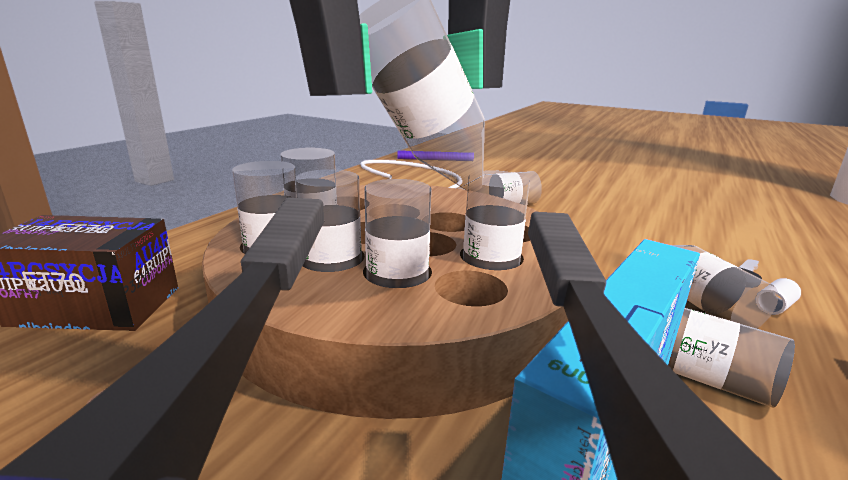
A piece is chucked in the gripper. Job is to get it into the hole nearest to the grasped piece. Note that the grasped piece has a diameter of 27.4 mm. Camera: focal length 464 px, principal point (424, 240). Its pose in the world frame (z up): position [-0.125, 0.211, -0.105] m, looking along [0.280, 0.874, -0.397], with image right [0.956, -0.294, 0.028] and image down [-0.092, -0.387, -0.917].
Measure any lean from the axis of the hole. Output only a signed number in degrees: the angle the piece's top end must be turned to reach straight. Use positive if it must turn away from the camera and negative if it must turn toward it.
24
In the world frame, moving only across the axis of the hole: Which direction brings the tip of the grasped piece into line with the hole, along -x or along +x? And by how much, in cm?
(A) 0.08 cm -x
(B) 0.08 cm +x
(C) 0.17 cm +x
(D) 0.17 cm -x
C
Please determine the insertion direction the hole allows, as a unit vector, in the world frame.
[0.00, 0.00, -1.00]
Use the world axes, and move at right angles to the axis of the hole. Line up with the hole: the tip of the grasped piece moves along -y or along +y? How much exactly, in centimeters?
0.01 cm -y
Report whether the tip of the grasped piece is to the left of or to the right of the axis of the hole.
left
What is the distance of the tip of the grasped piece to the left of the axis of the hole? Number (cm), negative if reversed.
+0.16
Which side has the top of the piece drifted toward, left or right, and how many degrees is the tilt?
Left, 25°
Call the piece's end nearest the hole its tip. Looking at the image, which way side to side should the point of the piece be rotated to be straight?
Left
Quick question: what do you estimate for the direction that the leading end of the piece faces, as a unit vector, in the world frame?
[0.54, 0.16, -0.82]
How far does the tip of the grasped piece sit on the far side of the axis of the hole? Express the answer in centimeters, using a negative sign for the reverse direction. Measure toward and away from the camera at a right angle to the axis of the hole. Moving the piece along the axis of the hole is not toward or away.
-0.06
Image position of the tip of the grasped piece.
(474, 186)
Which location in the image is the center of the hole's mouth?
(471, 287)
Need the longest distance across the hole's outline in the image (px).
73
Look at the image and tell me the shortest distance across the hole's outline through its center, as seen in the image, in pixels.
35
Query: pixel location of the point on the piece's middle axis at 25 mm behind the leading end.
(447, 134)
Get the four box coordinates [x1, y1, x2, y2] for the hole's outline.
[434, 270, 507, 306]
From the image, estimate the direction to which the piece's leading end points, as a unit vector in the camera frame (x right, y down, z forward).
[0.45, 0.64, 0.62]
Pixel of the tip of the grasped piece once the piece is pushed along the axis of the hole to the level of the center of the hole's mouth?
(467, 287)
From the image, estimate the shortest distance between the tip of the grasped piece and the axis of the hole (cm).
0.17
